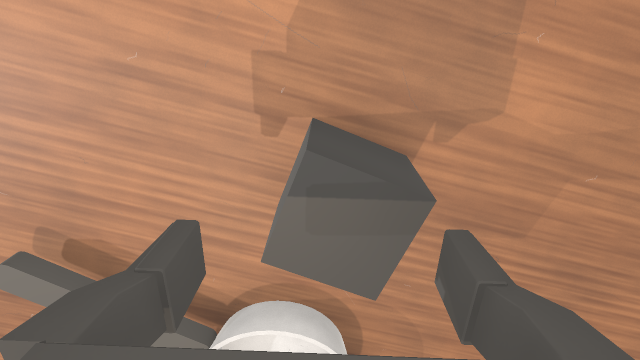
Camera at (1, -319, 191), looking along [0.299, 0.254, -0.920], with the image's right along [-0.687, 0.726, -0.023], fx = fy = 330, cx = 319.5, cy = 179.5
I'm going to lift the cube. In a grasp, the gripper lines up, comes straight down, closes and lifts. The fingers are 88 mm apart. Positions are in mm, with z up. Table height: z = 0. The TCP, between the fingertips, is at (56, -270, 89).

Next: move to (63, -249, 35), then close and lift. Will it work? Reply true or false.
true

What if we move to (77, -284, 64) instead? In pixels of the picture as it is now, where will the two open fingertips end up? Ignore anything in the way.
(169, 227) and (363, 234)

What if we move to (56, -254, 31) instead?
(264, 204) and (425, 210)

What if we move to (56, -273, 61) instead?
(219, 208) and (415, 215)

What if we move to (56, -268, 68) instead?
(223, 223) and (427, 231)
